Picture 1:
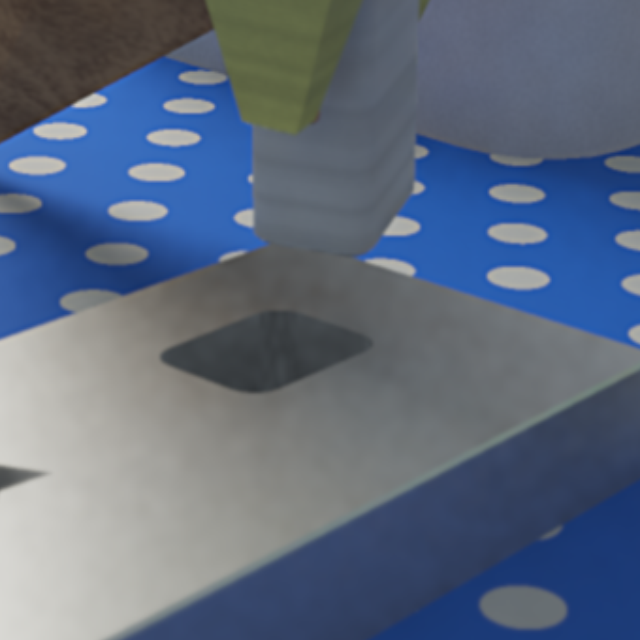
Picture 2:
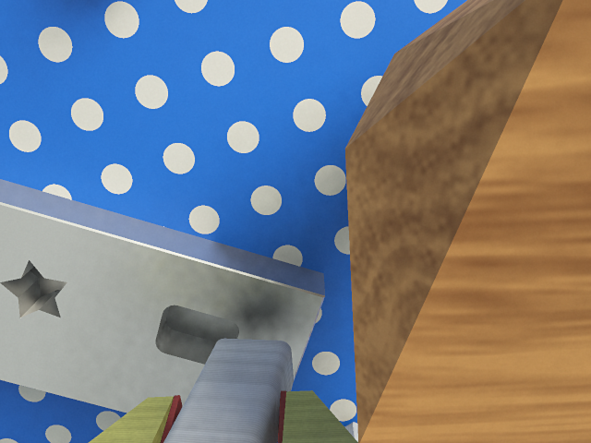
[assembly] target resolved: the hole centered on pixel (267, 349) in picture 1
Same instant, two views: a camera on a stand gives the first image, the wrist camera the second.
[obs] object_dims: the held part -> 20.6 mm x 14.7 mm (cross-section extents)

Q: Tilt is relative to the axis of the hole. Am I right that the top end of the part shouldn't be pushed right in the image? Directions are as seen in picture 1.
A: No
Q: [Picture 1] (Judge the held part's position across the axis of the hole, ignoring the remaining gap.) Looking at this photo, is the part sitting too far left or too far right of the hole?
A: It's sitting too far right.
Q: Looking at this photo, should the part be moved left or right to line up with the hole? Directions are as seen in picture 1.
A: It should be moved left.
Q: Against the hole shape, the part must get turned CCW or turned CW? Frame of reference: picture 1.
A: CW
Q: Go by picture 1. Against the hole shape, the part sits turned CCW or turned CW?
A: CCW
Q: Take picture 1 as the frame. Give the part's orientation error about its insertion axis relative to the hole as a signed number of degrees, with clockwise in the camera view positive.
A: -21.0°
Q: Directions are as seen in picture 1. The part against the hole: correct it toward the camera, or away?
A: toward the camera
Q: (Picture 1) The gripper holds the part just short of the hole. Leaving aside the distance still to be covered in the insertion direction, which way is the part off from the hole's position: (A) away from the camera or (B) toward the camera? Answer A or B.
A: A
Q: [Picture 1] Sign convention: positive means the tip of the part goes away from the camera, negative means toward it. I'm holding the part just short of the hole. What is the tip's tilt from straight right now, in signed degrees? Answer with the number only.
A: 8.2
